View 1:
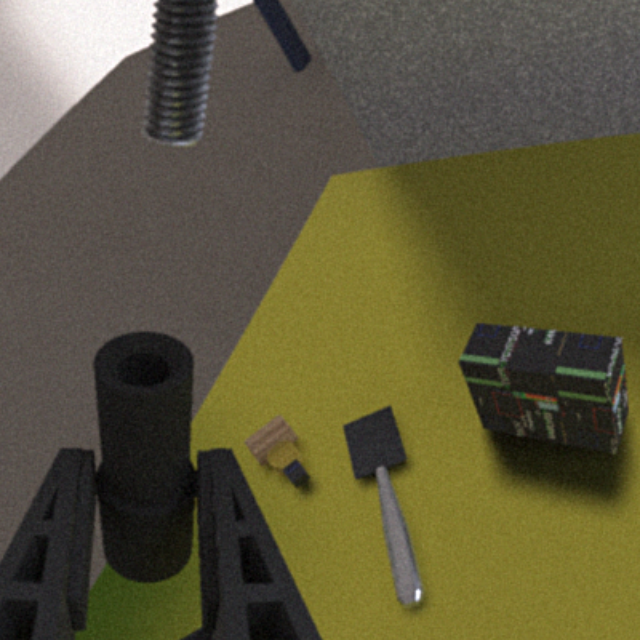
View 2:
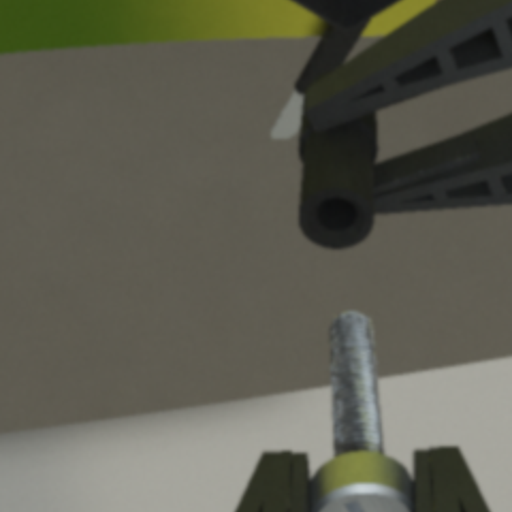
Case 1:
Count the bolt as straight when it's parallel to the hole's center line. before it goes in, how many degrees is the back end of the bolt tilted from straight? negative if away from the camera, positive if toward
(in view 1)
+5°
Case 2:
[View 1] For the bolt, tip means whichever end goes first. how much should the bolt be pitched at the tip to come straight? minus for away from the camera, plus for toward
+5°
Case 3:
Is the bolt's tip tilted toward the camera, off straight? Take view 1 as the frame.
No.
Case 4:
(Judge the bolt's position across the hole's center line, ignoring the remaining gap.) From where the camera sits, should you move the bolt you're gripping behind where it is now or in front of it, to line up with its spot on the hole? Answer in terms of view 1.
Behind
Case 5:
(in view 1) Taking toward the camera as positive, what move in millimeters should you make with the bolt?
-5.5 mm
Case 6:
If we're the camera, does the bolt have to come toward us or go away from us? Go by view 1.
away from us
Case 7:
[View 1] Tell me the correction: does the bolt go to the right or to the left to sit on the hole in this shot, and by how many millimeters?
To the left, 4.2 millimeters
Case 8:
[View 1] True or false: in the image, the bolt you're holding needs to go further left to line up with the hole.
True
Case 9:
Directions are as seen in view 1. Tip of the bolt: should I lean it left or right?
Right.
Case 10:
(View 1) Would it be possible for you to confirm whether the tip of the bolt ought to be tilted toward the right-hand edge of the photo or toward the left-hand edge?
It ought to be tilted toward the right-hand edge.
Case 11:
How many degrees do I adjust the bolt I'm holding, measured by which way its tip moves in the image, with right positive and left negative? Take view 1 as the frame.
5°
